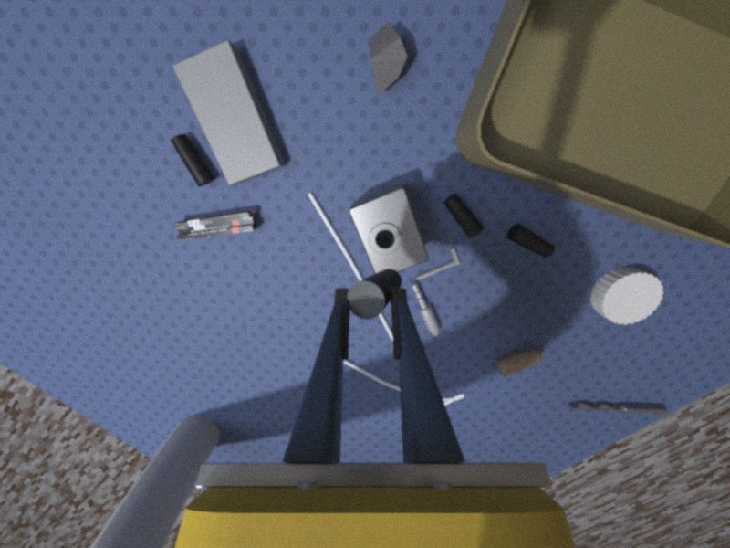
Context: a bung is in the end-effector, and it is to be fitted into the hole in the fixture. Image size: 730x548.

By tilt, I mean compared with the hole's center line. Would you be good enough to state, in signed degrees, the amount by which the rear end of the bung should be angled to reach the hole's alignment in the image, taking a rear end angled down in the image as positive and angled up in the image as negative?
+9°

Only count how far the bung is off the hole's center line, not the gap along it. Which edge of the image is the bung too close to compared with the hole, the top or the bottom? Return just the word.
bottom

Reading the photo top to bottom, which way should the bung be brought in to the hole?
Toward the top

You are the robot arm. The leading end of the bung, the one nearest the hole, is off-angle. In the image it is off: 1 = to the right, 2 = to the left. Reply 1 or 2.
1

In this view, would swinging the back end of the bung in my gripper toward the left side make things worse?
Yes

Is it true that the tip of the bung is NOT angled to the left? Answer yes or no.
yes
